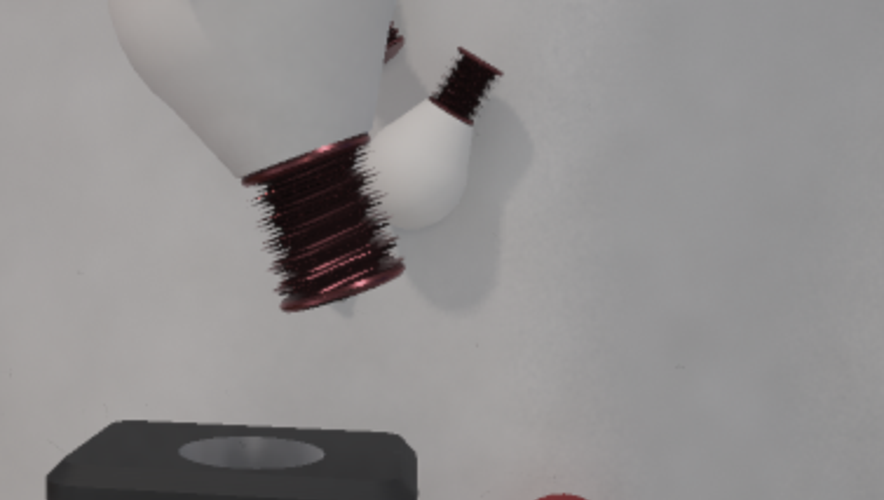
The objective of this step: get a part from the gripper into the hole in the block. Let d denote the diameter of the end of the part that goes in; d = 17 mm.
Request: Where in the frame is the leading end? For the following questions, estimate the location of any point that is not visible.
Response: (343,292)

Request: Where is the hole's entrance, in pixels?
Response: (251,451)

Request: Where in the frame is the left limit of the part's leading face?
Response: (284,311)

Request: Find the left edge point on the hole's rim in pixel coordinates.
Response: (179,449)

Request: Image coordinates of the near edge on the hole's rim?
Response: (247,468)

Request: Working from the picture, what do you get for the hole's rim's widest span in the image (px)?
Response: 145

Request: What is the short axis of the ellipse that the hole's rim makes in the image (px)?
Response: 32

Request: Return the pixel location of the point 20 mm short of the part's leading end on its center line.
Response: (296,129)

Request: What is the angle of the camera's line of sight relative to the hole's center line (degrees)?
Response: 77.4

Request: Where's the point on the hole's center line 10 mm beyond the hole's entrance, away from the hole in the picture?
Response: (253,368)

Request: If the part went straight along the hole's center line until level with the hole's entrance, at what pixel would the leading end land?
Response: (336,432)

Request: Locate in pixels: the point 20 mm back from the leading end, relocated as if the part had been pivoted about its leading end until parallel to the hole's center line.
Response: (352,120)

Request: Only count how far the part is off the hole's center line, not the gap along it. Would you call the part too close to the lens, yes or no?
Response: No

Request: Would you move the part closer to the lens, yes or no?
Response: Yes

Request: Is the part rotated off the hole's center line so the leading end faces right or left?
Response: Right
